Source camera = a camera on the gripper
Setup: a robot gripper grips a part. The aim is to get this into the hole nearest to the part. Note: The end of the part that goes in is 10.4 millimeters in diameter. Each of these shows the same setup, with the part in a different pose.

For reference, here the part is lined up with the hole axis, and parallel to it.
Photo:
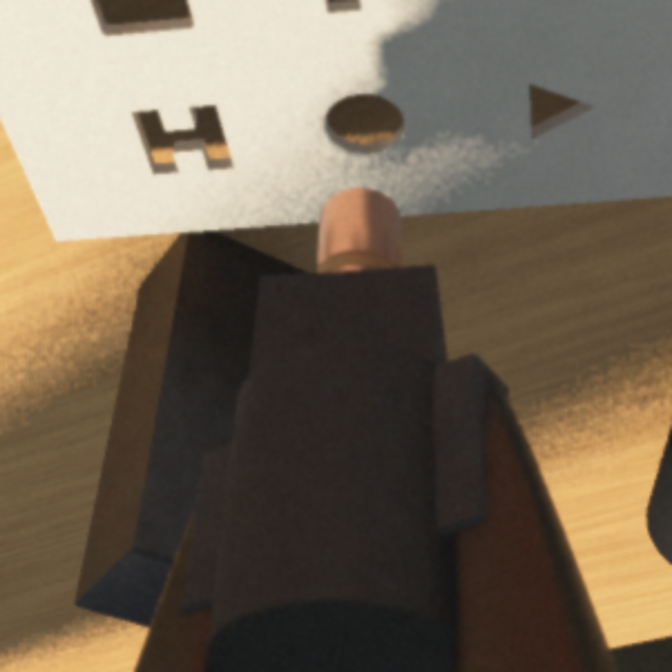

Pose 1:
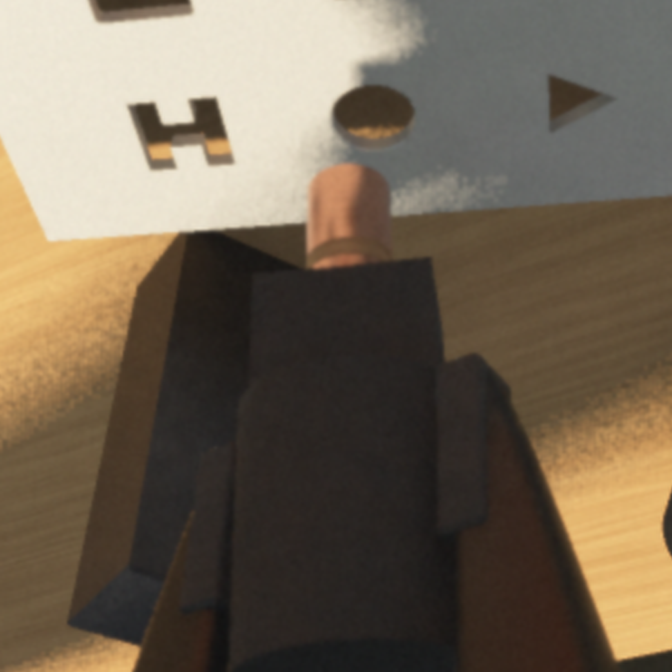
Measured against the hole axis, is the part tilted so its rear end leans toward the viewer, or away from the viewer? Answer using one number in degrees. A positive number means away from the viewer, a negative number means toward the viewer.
9

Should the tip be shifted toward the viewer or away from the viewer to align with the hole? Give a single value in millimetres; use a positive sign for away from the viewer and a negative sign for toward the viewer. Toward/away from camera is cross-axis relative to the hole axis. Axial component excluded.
-2

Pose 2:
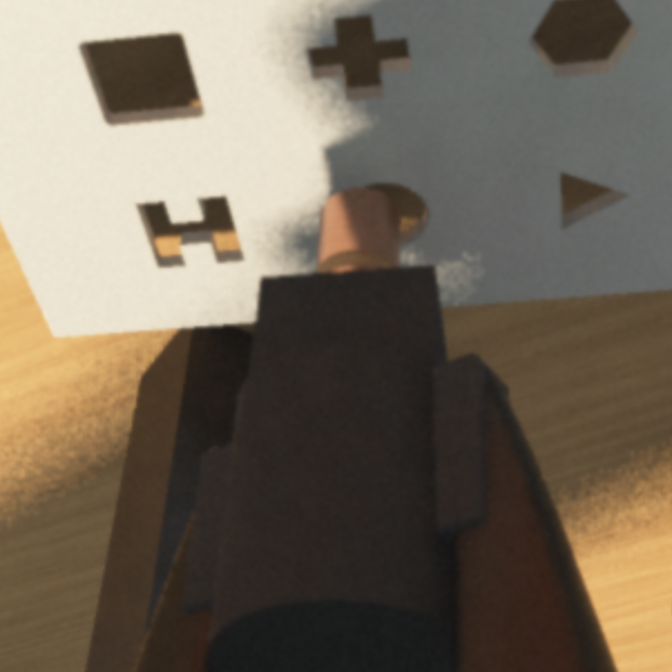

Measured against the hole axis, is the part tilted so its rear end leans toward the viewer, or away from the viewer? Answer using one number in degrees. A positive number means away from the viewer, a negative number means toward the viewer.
2

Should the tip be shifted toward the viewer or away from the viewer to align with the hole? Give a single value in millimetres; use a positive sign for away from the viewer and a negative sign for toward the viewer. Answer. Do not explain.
1

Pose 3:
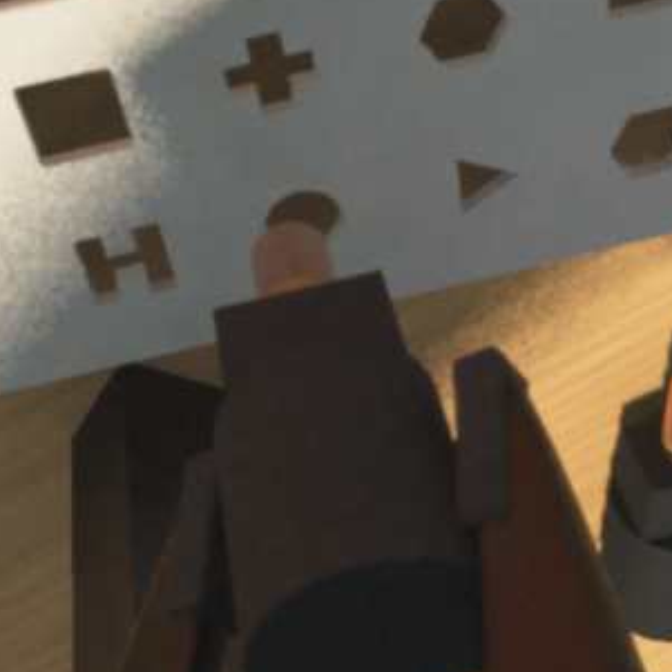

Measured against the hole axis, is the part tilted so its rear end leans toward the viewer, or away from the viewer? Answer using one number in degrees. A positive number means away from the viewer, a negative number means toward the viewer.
0

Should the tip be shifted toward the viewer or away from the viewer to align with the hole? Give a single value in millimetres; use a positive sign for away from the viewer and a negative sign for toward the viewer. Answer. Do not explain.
5

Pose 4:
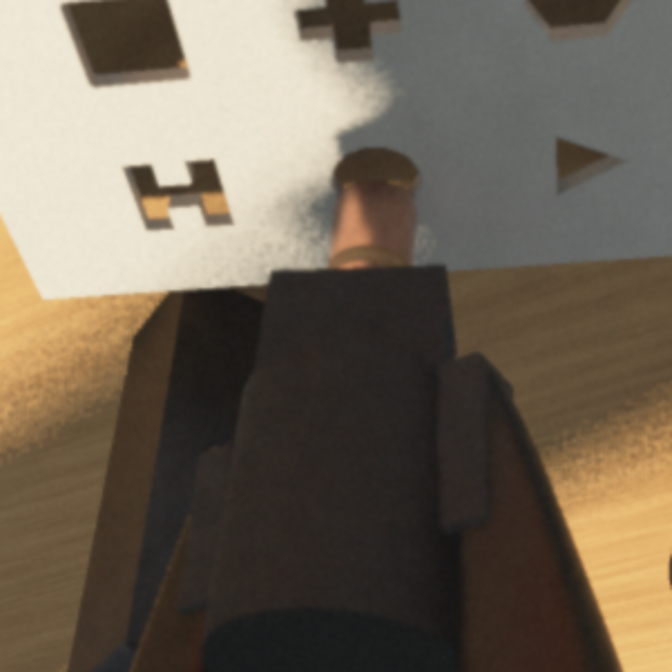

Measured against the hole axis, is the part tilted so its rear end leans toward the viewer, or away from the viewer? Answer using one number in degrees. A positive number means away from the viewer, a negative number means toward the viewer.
2

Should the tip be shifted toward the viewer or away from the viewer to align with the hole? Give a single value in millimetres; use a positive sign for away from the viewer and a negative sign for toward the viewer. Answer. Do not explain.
-2

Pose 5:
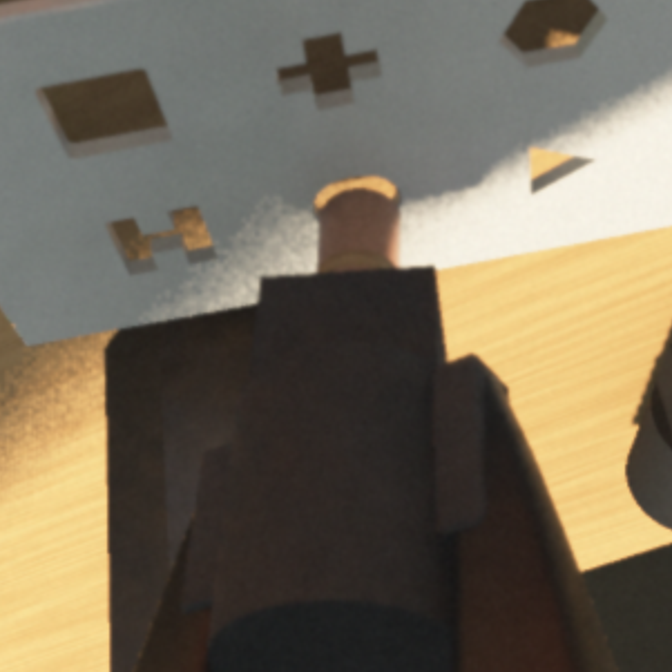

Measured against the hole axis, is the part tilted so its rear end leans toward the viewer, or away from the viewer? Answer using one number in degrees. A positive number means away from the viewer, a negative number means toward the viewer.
-8

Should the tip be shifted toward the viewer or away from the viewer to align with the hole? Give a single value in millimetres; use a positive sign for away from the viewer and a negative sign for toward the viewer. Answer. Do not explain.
0

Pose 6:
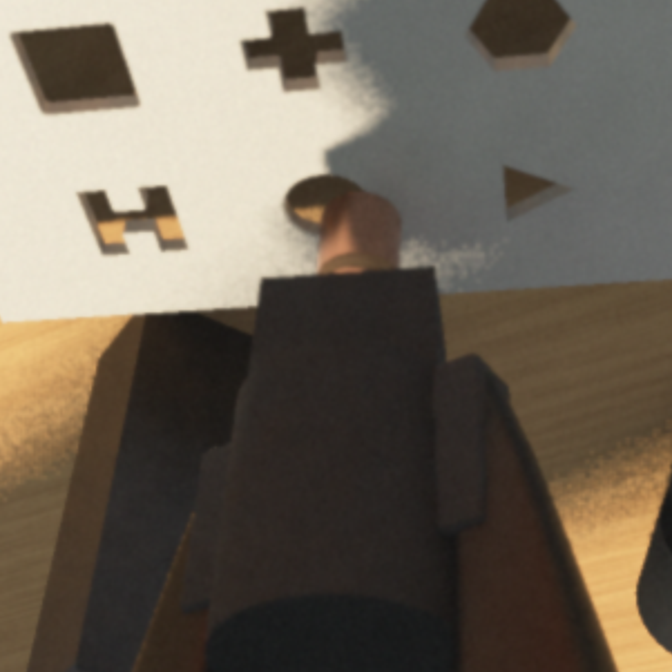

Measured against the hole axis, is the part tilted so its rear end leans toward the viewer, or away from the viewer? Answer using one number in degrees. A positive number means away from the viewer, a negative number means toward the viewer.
-1

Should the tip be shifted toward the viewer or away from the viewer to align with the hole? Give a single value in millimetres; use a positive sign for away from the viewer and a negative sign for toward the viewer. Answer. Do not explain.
-1
